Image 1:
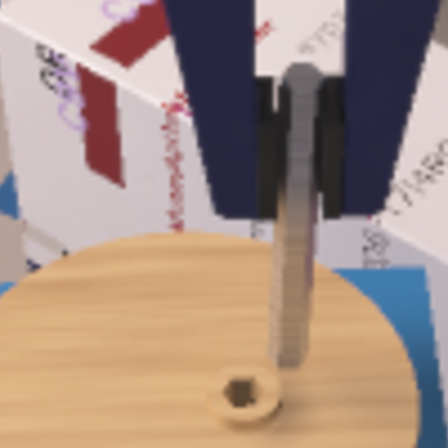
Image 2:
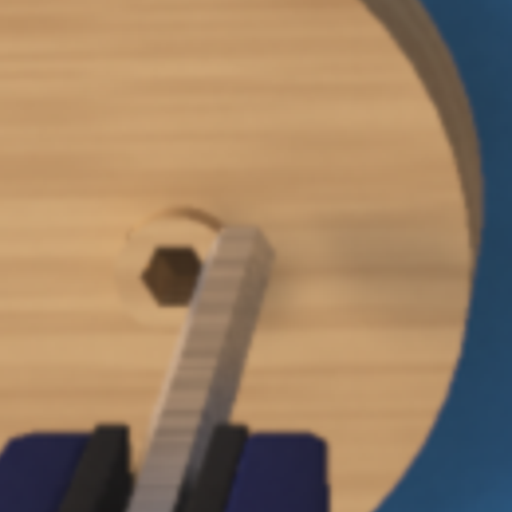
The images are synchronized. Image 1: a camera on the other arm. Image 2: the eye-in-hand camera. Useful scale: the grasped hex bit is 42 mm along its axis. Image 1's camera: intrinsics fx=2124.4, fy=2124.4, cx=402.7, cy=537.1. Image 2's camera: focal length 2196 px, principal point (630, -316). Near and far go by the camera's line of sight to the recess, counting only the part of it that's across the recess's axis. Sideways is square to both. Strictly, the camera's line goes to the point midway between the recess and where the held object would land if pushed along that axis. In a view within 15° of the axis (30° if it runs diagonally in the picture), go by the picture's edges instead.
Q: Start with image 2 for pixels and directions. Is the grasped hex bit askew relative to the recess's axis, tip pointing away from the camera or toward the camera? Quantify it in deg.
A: 4 degrees toward

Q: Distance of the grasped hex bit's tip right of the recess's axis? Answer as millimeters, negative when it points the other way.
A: 3.1

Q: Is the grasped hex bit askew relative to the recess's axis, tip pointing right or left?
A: Left

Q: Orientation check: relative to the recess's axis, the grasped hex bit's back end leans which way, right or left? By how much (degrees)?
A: 4 degrees right

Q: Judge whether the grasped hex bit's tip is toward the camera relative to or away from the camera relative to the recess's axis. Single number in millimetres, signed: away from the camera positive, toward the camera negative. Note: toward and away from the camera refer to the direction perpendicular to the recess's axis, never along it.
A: -4.5

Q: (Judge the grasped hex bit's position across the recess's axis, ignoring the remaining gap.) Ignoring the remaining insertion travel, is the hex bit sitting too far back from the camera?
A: No.
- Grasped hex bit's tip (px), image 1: (287, 357)
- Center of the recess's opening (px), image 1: (243, 392)
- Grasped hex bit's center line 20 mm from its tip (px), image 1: (294, 236)
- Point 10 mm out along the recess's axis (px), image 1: (241, 328)
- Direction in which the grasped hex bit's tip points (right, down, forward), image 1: [-0.08, 0.52, 0.85]
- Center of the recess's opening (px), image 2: (175, 276)
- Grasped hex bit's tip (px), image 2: (242, 251)
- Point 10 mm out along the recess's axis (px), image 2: (140, 342)
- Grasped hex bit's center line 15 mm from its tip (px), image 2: (204, 374)
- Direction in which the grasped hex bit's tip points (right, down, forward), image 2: [-0.03, -0.21, 0.98]
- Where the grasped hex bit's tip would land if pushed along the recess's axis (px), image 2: (249, 237)
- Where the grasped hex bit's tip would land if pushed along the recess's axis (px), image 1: (287, 371)
